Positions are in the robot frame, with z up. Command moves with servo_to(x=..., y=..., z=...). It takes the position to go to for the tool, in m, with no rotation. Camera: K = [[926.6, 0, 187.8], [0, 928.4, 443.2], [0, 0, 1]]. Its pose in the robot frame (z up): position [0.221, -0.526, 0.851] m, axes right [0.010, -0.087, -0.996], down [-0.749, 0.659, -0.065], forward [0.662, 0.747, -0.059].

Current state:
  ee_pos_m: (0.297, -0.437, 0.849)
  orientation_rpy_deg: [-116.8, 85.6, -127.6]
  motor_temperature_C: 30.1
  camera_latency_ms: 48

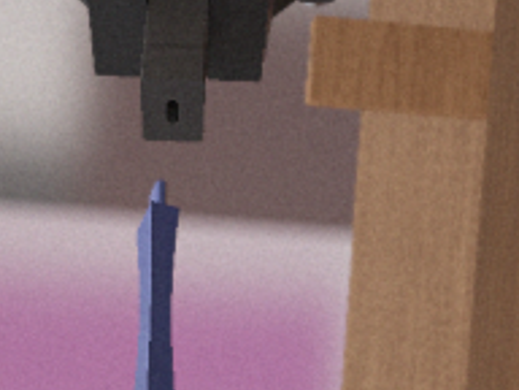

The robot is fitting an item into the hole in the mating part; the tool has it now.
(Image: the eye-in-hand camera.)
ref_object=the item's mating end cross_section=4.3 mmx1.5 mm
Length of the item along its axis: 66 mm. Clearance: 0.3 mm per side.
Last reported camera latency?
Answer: 48 ms
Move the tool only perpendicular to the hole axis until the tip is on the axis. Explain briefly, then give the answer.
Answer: Now at (0.297, -0.437, 0.849)
Move by (0.001, 0.003, -0.001)
x: 0.297 + 0.001 = 0.298
y: -0.437 + 0.003 = -0.434
z: 0.849 - 0.001 = 0.848
Answer: servo_to(x=0.298, y=-0.434, z=0.848)
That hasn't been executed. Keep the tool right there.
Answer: servo_to(x=0.297, y=-0.437, z=0.849)
